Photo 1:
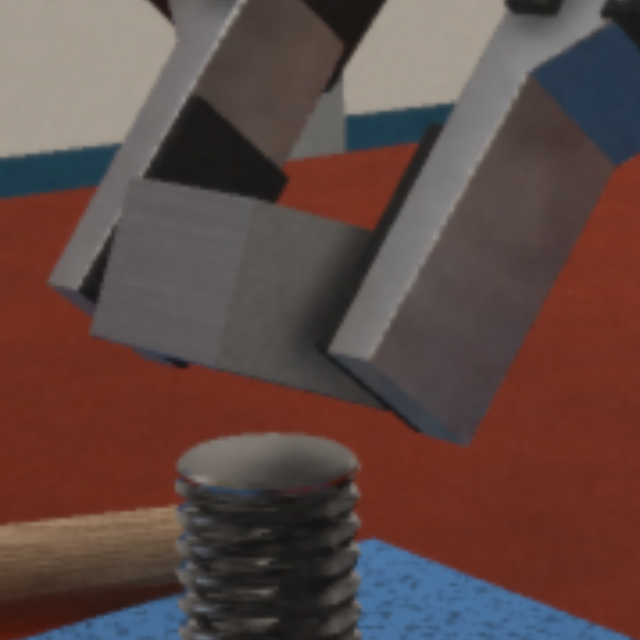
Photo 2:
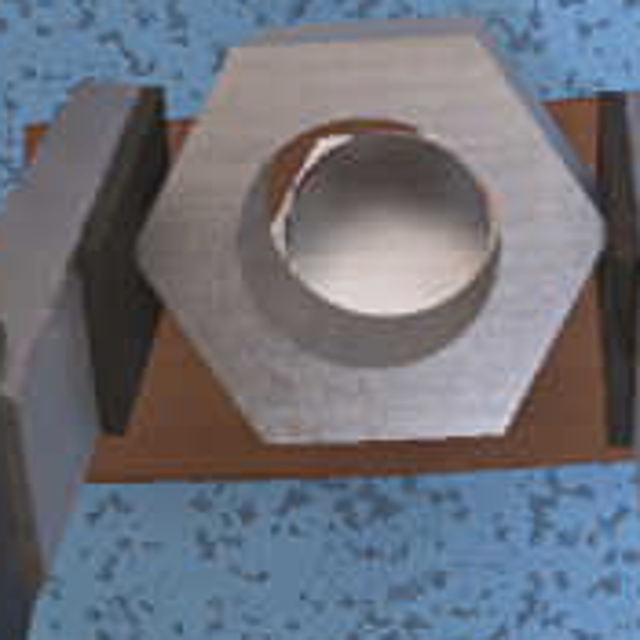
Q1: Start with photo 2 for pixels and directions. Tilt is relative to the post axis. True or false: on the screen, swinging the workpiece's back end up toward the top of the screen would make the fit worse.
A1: False
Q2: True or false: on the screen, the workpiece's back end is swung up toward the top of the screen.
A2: False
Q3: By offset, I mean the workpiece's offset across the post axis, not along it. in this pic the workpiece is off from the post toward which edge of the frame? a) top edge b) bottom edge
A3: a
